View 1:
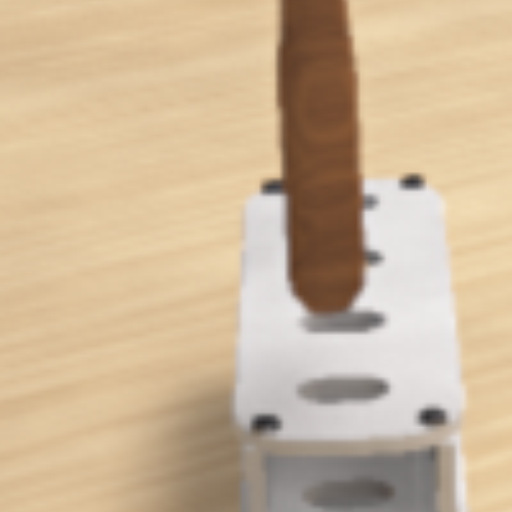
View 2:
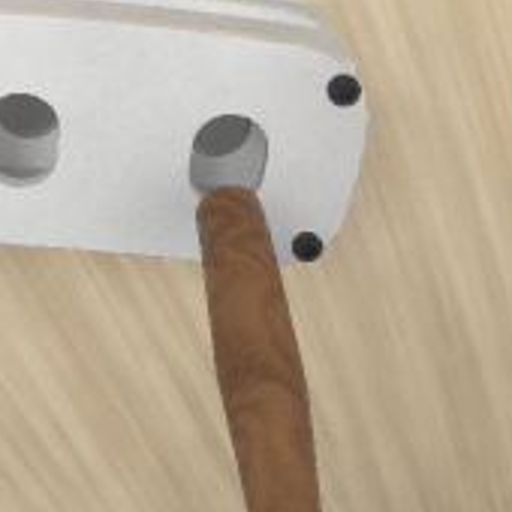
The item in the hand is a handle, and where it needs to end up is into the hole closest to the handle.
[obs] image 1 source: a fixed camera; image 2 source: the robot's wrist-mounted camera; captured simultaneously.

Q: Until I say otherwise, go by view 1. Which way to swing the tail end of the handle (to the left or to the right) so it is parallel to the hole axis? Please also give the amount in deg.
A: 0 deg

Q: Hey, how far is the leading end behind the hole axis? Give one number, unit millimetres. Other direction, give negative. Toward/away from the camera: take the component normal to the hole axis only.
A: +0.6

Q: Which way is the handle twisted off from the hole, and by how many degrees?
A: Counterclockwise, 25°

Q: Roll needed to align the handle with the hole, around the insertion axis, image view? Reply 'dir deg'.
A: cw 25
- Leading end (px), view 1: [329, 308]
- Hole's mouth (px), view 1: [343, 389]
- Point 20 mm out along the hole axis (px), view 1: [337, 277]
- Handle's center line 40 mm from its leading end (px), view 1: [316, 75]
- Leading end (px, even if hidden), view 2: [231, 214]
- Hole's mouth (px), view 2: [228, 161]
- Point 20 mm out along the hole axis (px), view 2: [241, 222]
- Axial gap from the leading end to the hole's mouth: 14.4 mm
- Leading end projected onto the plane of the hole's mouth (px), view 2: [222, 171]
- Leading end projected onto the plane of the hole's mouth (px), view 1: [333, 388]
